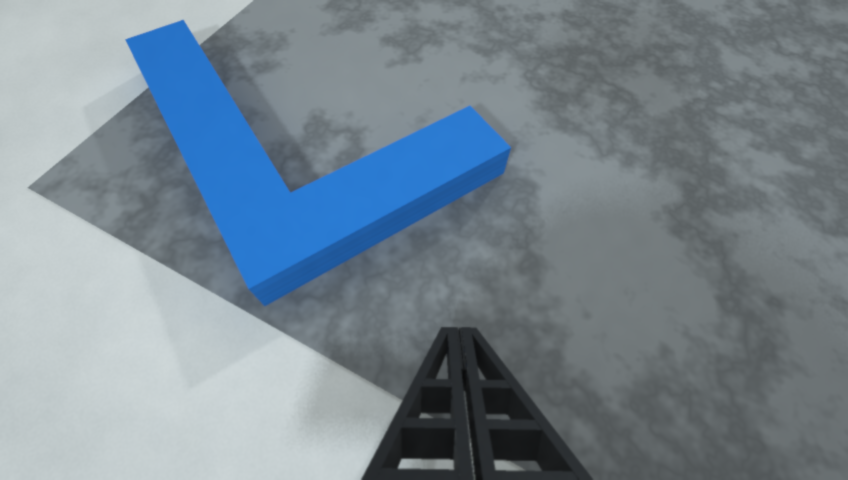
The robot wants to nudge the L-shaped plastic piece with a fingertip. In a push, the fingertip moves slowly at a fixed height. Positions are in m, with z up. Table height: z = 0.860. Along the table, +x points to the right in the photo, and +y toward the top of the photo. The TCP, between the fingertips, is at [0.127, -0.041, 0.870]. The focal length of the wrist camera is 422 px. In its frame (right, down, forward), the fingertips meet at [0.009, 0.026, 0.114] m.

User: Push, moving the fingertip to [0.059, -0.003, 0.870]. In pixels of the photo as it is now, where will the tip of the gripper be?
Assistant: [235, 217]

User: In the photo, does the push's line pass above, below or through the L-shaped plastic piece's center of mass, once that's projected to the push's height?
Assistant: Below it

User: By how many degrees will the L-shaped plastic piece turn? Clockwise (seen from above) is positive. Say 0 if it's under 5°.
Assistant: 18
